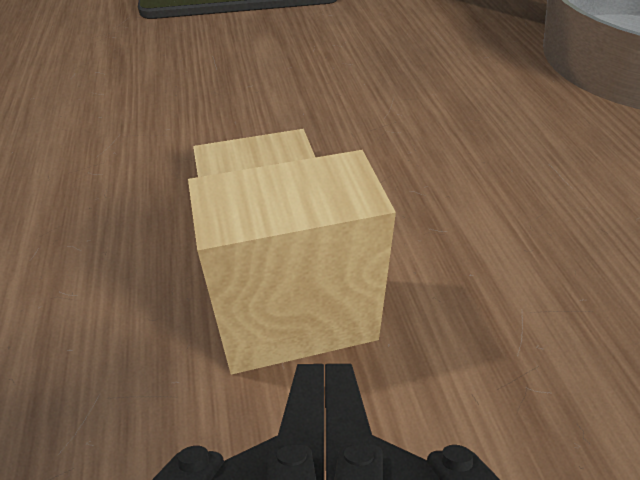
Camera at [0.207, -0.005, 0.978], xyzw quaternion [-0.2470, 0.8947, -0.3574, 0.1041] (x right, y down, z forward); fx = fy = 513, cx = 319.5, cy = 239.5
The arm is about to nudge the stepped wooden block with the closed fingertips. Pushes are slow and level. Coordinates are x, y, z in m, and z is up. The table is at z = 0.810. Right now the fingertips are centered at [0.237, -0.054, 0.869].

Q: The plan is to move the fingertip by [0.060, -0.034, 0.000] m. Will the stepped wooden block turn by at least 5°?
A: Yes

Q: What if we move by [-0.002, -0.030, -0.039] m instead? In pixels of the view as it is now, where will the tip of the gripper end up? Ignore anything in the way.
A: [377, 373]

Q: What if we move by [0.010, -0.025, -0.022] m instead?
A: [340, 341]

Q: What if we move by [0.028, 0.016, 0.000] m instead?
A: [186, 384]

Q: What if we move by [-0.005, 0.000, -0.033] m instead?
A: [341, 453]

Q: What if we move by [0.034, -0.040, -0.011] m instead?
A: [295, 252]

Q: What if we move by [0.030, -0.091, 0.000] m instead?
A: [381, 146]

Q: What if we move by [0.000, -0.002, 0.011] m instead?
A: [329, 355]
